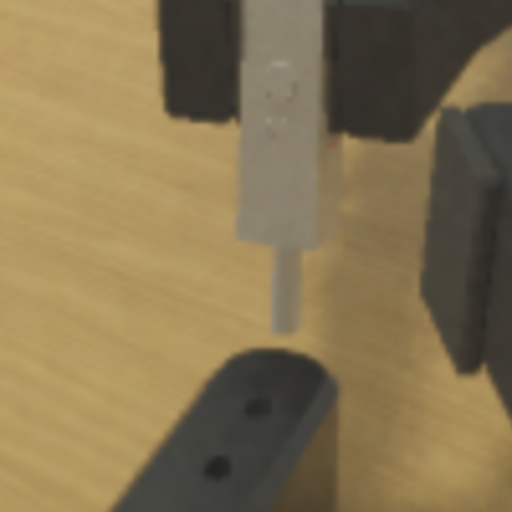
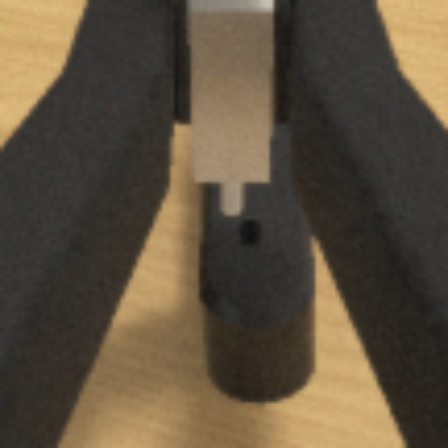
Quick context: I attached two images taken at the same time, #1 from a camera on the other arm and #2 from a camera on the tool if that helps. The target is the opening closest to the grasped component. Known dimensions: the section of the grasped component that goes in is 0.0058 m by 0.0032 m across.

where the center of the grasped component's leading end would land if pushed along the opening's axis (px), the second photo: [234, 247]
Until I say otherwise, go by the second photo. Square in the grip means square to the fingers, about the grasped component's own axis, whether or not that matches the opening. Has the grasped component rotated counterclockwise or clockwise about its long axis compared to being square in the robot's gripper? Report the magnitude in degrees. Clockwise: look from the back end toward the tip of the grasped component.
Hard to tell from this view: somewhere between 27° clockwise and 12° counterclockwise. A closer look or another angle would help.
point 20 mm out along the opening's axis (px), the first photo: [262, 268]
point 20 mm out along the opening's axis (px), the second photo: [244, 136]
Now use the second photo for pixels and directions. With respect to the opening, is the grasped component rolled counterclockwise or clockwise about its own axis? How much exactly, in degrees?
Can't tell exactly from this view: somewhere between 11° clockwise and 28° counterclockwise. A closer look or another angle would help.
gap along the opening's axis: 10.0 mm
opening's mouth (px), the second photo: [248, 231]
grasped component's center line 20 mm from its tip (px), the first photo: [290, 182]
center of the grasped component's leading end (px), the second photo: [231, 201]
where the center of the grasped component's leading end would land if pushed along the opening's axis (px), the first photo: [284, 398]
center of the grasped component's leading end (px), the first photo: [285, 330]
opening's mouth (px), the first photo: [260, 406]
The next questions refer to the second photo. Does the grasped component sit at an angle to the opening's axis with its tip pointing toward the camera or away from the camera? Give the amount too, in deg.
11° away
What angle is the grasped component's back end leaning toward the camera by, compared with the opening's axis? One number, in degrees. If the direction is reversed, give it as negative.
11
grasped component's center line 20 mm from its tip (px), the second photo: [231, 117]
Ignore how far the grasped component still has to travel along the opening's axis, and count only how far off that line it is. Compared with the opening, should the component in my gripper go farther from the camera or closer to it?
It should go farther from the camera.
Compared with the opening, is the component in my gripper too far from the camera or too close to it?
It's too close to the camera.
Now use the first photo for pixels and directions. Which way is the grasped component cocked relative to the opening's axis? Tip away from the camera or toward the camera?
toward
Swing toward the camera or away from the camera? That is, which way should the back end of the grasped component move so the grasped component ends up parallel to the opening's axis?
toward
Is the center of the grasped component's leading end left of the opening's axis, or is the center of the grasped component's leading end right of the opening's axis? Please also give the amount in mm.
3.2 mm right
